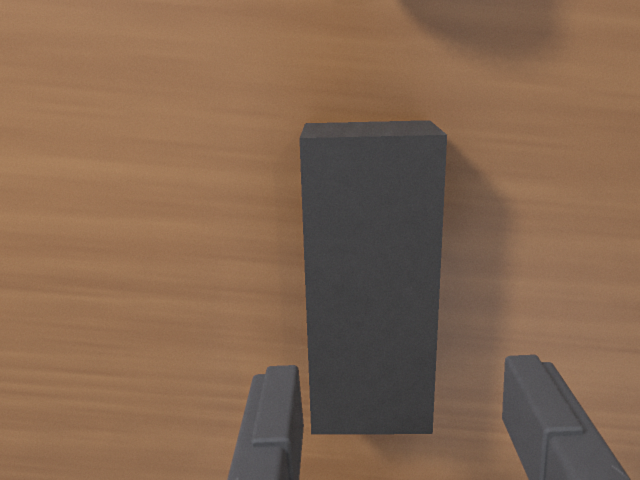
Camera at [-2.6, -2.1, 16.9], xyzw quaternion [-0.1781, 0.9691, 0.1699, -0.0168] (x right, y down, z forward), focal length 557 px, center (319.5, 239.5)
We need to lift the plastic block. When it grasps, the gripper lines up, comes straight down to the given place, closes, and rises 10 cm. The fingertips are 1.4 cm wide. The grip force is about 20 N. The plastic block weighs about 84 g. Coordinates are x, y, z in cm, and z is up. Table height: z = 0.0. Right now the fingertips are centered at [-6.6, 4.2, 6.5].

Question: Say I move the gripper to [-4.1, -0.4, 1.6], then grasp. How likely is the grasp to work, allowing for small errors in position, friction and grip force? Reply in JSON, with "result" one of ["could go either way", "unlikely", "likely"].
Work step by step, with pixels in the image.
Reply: Open fingertips: [285, 130] and [448, 120]
Their height above the table: 1.6 cm
Way in: clear.
The fingers overlap it by 1.1 cm from their tips.
Width at the pads: 3.6 cm
Once gripped, the pads press on it head-on.
Weight: about 84 g
Center of mass: [369, 280], 4.4 cm horizontally from the middle of where it's gripped
The pads can hold that.
Answer: {"result": "likely"}

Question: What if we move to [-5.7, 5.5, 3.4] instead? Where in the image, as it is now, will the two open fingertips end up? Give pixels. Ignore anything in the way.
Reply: [263, 356] and [422, 349]
